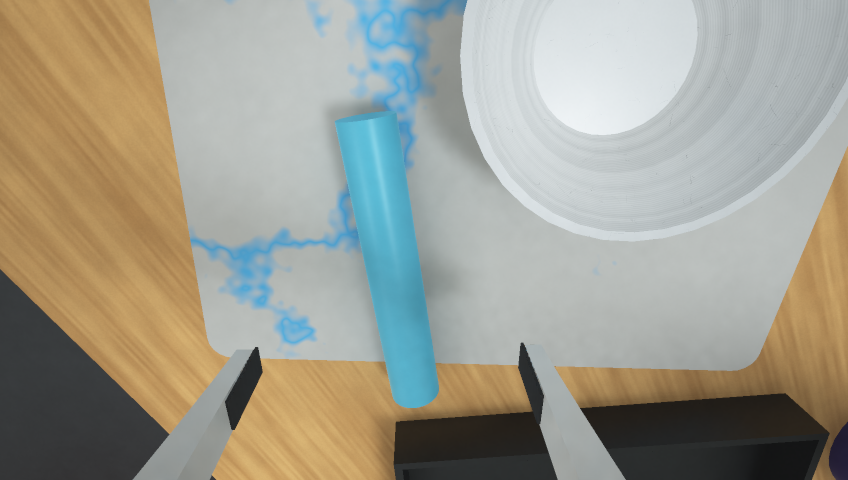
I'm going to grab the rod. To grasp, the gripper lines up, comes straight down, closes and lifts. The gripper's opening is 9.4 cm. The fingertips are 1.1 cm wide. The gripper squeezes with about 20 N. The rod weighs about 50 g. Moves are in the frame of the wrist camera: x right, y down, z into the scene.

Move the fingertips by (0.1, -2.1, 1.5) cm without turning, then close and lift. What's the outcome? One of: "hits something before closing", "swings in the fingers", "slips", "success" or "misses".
misses
